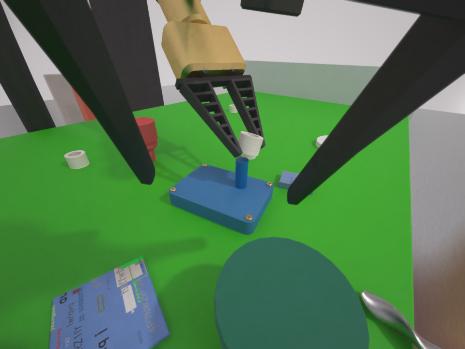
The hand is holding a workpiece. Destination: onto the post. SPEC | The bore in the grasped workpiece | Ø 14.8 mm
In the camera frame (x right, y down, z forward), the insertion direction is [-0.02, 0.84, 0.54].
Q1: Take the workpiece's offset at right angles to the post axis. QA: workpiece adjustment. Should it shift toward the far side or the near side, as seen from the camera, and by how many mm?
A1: Near side, 3.9 mm

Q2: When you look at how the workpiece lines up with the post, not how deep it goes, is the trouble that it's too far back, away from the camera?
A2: Yes

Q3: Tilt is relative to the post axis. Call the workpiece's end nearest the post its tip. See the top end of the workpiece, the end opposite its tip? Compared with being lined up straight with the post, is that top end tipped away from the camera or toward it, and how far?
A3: Away from the camera, 12.3 degrees.

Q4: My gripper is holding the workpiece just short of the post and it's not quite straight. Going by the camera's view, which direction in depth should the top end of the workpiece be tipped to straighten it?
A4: Toward the camera

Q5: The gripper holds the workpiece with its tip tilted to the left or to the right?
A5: The tip is tilted to the left.
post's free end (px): [242, 159]
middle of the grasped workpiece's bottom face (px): [246, 152]
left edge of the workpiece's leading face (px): [235, 149]
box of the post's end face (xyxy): [235, 156, 248, 162]
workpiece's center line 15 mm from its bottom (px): [251, 137]
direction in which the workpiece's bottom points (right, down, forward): [-0.26, 0.90, 0.35]
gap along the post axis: 7.0 mm
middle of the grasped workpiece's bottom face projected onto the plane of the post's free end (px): [246, 158]
